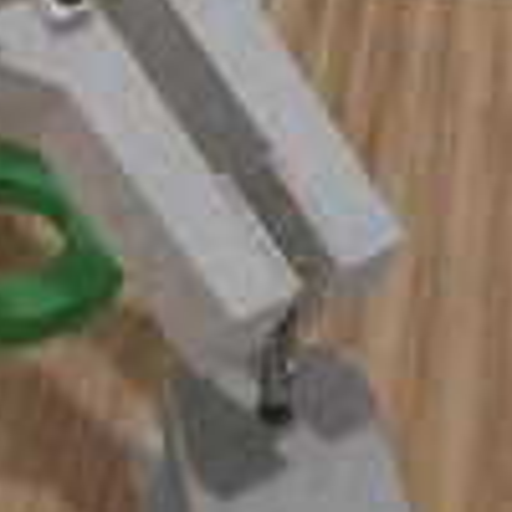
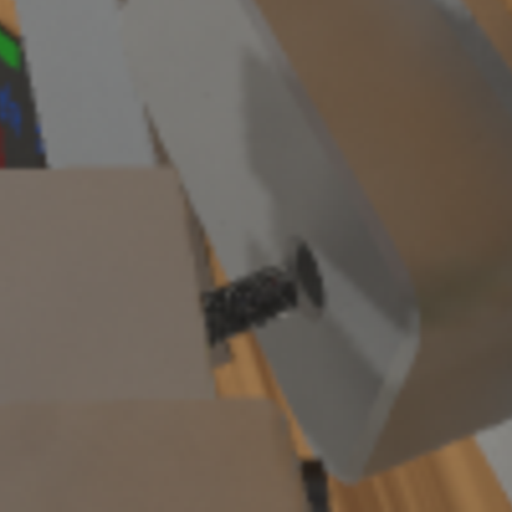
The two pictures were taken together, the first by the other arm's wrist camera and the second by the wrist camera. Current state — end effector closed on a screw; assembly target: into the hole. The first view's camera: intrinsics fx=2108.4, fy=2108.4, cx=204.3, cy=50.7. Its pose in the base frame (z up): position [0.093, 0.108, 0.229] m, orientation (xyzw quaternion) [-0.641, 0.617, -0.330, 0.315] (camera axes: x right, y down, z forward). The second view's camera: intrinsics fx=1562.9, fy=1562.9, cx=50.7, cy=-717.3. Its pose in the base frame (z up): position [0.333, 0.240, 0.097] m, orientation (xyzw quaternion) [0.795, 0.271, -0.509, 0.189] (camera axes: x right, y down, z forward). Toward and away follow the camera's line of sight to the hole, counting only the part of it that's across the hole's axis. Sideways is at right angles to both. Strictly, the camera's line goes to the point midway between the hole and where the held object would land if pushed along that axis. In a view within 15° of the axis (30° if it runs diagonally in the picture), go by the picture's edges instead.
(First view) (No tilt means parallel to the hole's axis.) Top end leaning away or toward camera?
away
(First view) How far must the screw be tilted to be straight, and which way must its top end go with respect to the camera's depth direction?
2 degrees, top end toward the camera
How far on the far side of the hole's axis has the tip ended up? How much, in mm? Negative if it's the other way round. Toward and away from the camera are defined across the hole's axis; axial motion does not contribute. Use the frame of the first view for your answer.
0.3
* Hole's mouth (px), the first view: (275, 406)
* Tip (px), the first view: (274, 394)
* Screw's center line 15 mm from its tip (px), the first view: (281, 309)
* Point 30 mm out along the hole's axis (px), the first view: (287, 239)
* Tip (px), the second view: (287, 287)
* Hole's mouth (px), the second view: (303, 278)
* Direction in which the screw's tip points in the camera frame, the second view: [0.90, -0.06, 0.43]
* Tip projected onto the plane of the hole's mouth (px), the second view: (306, 281)
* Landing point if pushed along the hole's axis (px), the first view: (273, 404)
